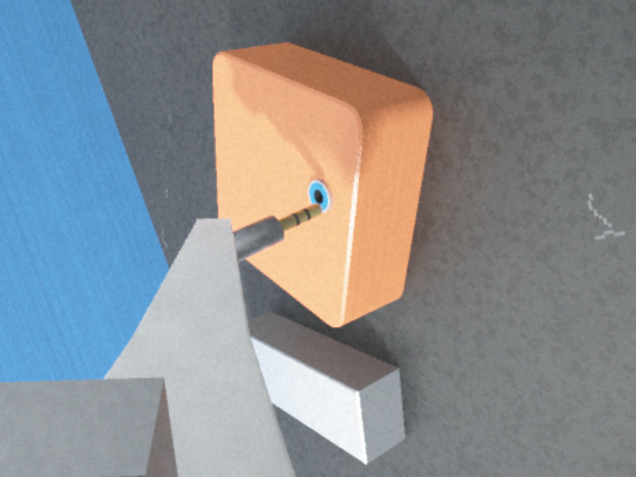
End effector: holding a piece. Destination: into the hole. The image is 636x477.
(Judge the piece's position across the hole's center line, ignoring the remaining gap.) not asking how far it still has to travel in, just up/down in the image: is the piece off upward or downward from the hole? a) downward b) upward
a

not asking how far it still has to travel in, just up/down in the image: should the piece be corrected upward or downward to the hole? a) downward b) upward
b

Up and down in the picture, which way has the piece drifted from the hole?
Down

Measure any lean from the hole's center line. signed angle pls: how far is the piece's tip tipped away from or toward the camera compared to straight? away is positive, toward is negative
-5.1°

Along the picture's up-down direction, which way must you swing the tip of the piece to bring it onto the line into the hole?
Downward

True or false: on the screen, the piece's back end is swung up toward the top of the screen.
False

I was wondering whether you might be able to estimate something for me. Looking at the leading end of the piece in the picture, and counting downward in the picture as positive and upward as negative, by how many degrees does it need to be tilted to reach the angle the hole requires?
+5.3°

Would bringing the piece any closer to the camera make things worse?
Yes
